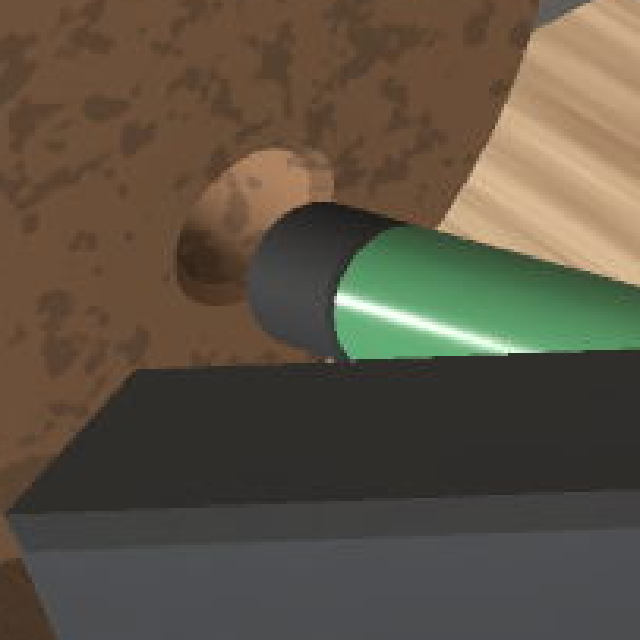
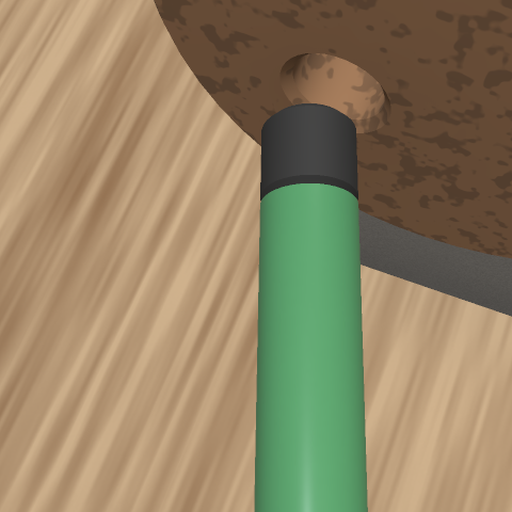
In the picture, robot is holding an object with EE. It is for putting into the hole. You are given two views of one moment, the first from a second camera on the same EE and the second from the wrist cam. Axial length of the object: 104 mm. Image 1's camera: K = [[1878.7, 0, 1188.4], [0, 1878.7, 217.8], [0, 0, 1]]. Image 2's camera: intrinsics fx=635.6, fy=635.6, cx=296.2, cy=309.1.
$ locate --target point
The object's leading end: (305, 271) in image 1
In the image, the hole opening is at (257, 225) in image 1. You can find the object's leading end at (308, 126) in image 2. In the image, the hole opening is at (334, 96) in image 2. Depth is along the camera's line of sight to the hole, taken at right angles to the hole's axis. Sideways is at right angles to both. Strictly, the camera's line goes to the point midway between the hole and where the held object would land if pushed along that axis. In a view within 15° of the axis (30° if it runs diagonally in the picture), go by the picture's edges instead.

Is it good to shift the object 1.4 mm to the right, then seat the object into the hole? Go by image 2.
No. Tilt the object's rear end 21° to the left and 5° away from the viewer, pivoting on its leading end. Then make that move, and push it straight in.
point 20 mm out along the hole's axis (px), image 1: (456, 361)
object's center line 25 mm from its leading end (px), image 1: (547, 344)
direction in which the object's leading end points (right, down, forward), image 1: [-0.88, -0.19, 0.44]
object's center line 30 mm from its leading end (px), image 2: (310, 379)
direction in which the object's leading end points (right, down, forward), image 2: [0.00, -0.96, 0.29]
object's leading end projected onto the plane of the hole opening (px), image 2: (323, 92)
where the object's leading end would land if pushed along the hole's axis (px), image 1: (258, 238)
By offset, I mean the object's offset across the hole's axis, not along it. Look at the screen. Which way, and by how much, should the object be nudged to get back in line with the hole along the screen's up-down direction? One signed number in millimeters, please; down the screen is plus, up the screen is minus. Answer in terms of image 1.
-0.8 mm
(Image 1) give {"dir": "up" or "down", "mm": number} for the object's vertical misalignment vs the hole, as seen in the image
{"dir": "down", "mm": 0.8}
